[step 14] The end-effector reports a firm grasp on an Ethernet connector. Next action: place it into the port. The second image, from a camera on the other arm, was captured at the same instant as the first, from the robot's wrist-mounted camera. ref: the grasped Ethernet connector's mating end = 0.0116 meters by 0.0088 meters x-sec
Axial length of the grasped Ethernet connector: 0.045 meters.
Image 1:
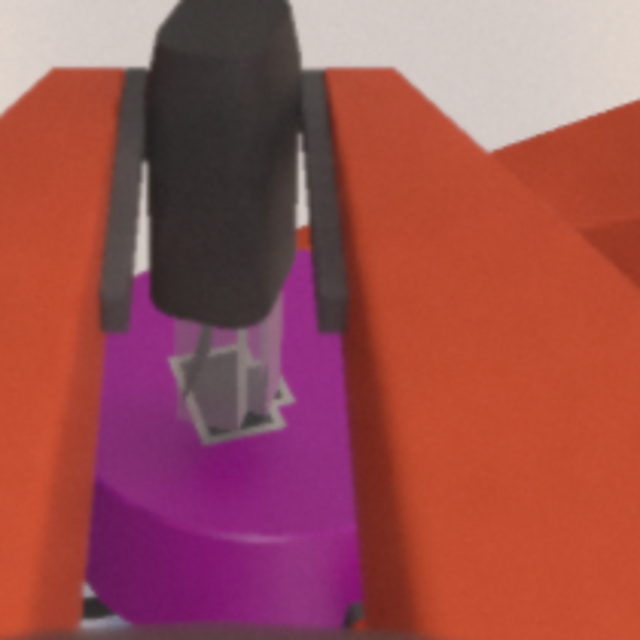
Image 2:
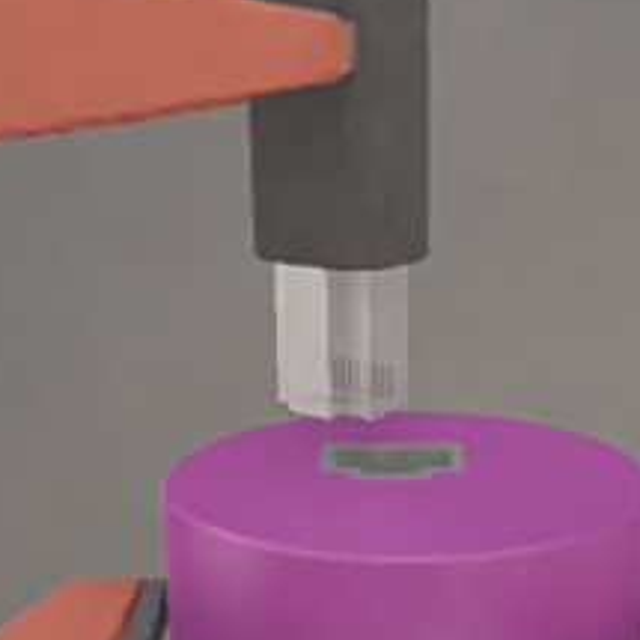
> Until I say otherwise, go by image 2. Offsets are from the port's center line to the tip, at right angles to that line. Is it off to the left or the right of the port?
left
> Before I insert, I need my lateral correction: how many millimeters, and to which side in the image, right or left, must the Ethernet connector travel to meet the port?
5 mm, right
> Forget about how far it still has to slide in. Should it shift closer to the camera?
Yes
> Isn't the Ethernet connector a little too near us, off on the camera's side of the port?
No
